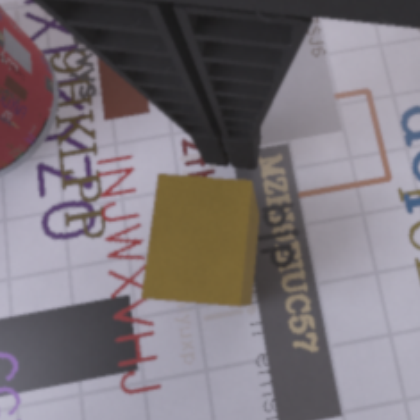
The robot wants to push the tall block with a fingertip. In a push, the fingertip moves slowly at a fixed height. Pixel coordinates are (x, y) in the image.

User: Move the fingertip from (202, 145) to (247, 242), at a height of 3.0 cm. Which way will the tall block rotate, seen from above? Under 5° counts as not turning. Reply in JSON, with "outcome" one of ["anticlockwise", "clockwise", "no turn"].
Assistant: {"outcome": "clockwise"}
